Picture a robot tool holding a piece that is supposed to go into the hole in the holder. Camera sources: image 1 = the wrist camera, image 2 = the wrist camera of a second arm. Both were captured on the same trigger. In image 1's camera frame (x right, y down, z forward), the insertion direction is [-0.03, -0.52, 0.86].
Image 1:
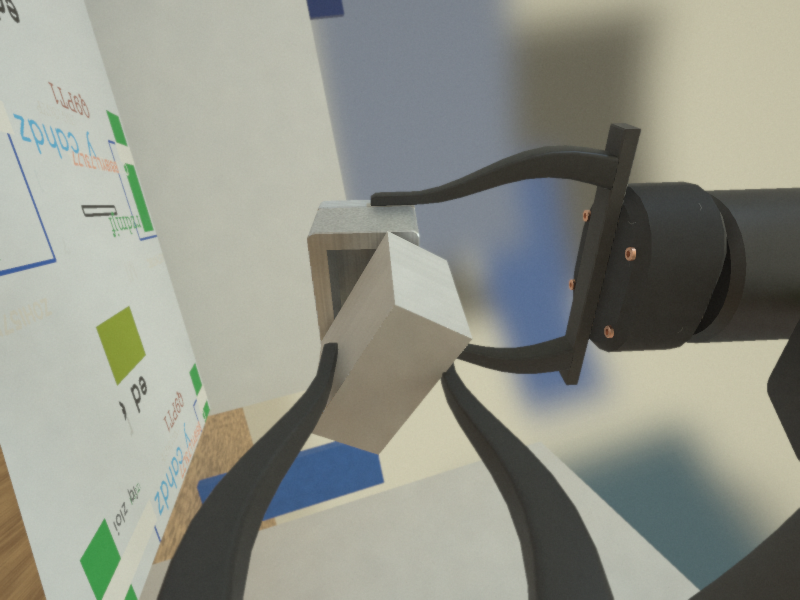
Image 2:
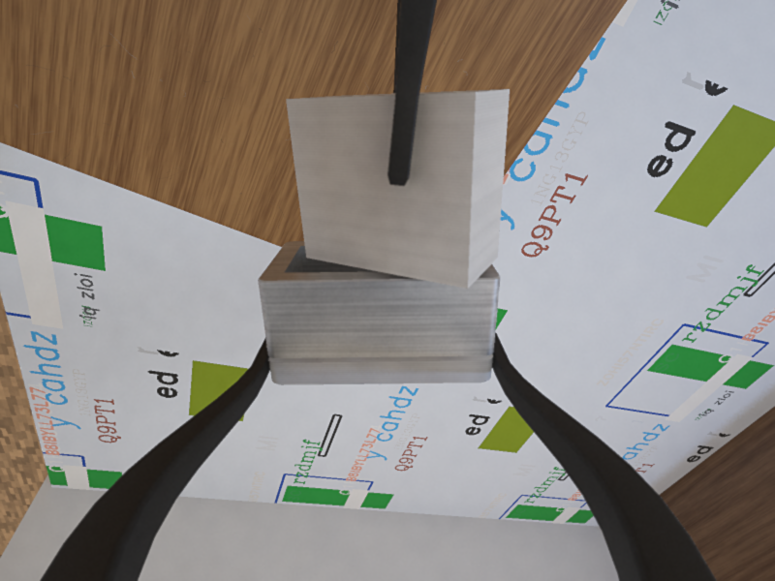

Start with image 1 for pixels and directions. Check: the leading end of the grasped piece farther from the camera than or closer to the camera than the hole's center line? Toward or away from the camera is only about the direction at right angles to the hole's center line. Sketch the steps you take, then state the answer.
Image 1: leading end at [381, 302], hole at [368, 314]
Image 2: leading end at [399, 257], hole at [379, 257]
Let g be the gap along the axis, d the offset away from image 1's camera, and s the offset to the right in image 1
s ≈ 4.4 mm
In image 1 it looks -4.4 mm out along the axis: 0.55 g + 0.84 d - 0.02 s = -4.4
In image 2 it looks -0.3 mm out along the axis: 0.95 g + 0.03 d - 0.31 s = -0.3
Solving: g = 1.3 mm, d = -6.0 mm
Answer: closer
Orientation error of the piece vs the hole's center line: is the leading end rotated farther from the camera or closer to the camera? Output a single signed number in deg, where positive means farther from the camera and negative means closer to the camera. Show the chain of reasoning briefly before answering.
If it were straight, the piece would be seen about 32° from end-on
It's seen about 33° from end-on
Its back end leans 33 - 32 = 1° farther from the camera, so its leading end points closer to the camera
Answer: -1
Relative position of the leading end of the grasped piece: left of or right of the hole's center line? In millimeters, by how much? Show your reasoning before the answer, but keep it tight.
Leading end at [381, 302], hole at [368, 314]
Gap along the axis ≈ 1.4 mm
Pushed straight in, it lands at [381, 300]
Its miss has a component of 12.6 px right
Scale that way ≈ 2.83 px/mm
Offset = 12.6 / 2.83 = 4.5 mm
Answer: 4.5 mm right
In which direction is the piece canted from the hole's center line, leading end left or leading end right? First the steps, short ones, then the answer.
Leading end at [381, 302]
30 mm back along its center line: [384, 359]
If it were straight, that would be at [380, 357]
The difference has a component of 4.2 px right
At about 3.44 px/mm, that's 4.2 / 3.44 = 1.2 mm
Its back end leans asin(1.2 / 30) = 2° that way, so its leading end points left
Answer: left
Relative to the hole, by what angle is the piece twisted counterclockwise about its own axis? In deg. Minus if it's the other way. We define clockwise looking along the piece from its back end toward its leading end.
-31
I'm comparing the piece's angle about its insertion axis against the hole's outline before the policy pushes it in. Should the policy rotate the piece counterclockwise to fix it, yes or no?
Yes.
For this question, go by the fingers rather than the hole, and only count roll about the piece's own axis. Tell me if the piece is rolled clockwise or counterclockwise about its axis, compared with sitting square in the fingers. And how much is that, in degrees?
31° clockwise
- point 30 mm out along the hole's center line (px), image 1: [364, 369]
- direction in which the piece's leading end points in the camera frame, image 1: [-0.07, -0.54, 0.84]
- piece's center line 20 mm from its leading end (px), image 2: [397, 186]
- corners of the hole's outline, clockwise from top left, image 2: [300, 246], [460, 244], [474, 270], [283, 272]
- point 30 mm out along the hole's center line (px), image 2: [377, 150]
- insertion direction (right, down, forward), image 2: [0.01, 0.92, 0.39]
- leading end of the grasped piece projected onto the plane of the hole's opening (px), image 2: [399, 262]
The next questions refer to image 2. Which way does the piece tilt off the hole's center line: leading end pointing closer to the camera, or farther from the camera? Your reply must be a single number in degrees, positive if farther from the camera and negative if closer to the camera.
+2
